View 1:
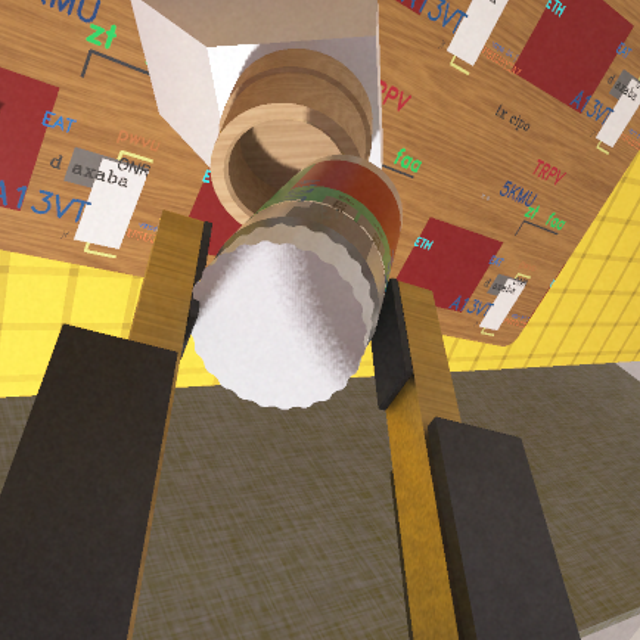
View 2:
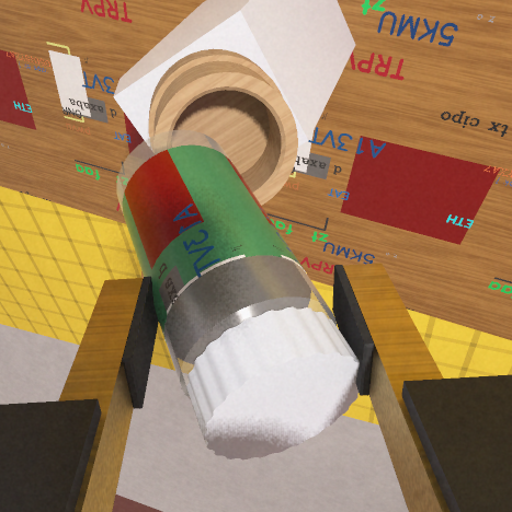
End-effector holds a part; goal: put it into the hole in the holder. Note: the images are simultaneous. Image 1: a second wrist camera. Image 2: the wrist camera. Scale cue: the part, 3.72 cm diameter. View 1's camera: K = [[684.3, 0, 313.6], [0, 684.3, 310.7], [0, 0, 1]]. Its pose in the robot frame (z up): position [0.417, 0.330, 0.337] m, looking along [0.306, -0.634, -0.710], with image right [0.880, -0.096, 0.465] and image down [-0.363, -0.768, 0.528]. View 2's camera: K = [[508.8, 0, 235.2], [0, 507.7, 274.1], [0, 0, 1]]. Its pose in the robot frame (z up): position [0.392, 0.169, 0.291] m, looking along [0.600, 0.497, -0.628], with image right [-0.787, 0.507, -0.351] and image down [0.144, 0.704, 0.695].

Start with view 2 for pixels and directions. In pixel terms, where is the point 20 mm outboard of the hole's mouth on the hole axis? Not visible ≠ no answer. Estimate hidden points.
[234, 168]

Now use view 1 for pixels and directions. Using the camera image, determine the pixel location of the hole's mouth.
[286, 176]

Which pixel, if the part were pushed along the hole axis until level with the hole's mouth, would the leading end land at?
[345, 189]

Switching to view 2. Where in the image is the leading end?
[174, 180]

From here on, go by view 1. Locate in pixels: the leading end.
[342, 214]

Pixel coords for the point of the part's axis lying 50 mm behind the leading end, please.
[312, 265]

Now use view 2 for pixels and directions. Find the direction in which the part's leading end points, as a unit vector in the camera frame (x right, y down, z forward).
[-0.34, -0.65, 0.67]

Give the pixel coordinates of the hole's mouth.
[227, 149]

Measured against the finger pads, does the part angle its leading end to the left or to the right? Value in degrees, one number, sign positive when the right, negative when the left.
-18

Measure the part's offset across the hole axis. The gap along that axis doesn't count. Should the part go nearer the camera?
Yes

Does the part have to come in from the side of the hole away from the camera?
Yes

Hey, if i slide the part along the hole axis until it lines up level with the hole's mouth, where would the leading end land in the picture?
[172, 165]

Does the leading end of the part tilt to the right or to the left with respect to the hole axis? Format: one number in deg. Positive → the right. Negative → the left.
-10

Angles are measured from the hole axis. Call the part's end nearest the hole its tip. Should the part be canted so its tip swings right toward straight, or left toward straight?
Right

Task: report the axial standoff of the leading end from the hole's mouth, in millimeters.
15.3 mm

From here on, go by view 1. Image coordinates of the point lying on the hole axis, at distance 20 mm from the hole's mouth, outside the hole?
[278, 209]

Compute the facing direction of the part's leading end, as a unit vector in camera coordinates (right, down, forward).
[0.19, -0.38, 0.91]

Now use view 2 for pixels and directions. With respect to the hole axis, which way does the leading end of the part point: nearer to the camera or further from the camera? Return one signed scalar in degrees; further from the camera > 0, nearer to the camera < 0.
-15
